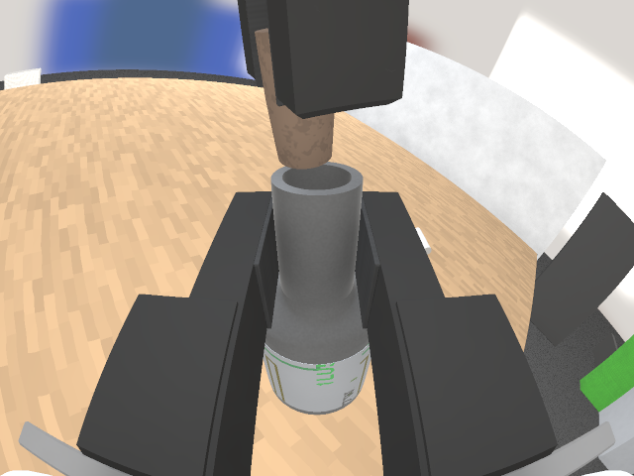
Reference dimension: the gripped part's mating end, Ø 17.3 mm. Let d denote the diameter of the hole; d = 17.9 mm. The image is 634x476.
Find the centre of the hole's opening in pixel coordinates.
(316, 175)
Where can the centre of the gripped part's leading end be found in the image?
(305, 154)
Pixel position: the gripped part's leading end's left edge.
(278, 156)
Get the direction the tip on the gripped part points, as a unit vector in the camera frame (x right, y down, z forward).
[0.04, 0.69, 0.73]
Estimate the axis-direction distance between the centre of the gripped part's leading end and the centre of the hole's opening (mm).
3.1 mm
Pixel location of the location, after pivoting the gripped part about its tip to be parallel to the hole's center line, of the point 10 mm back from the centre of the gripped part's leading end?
(304, 119)
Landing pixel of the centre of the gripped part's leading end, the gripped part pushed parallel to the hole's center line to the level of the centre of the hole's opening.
(305, 165)
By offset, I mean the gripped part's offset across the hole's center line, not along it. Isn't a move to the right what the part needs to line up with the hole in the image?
Yes
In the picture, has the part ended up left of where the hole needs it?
Yes
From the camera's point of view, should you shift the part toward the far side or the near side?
The near side
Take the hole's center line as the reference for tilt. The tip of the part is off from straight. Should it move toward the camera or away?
toward
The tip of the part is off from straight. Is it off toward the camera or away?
away
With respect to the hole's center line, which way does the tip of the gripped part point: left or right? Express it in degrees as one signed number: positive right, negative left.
3
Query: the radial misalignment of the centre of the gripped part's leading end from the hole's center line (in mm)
8.9 mm
